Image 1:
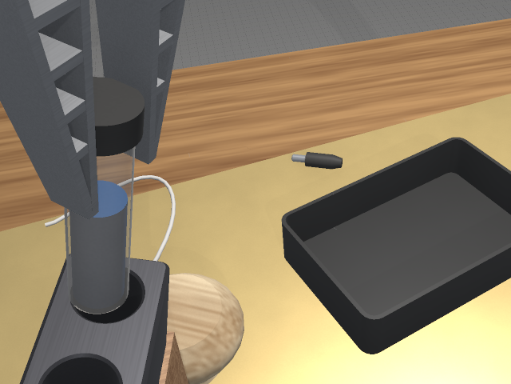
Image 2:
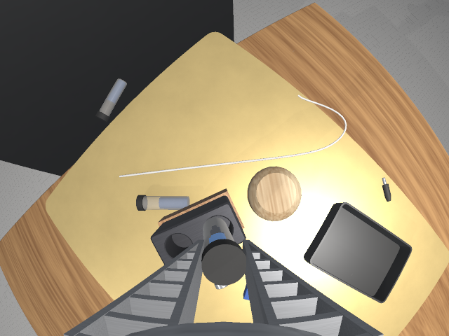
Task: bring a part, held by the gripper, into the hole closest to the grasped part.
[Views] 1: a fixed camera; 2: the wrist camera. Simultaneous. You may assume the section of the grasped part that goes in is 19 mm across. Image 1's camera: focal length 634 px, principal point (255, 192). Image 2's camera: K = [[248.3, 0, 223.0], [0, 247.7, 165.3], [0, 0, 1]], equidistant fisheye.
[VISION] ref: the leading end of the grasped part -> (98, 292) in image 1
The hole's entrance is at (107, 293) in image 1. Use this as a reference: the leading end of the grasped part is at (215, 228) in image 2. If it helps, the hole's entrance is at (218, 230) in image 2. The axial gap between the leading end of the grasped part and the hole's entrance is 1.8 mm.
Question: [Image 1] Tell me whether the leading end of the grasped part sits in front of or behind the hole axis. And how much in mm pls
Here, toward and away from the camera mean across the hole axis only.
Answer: 0.9 mm in front
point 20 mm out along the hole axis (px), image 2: (218, 237)

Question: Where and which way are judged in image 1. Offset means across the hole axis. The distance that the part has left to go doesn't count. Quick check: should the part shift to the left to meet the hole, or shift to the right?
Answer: It should shift to the right.

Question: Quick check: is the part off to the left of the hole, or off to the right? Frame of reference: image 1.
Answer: It's off to the left.
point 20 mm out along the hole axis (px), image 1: (105, 252)
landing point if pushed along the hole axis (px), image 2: (215, 228)

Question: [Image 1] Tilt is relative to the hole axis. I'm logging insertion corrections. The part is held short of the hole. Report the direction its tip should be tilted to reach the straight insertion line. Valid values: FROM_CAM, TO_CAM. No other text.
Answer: FROM_CAM

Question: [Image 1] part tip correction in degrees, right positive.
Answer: 3
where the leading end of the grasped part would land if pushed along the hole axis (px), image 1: (98, 296)
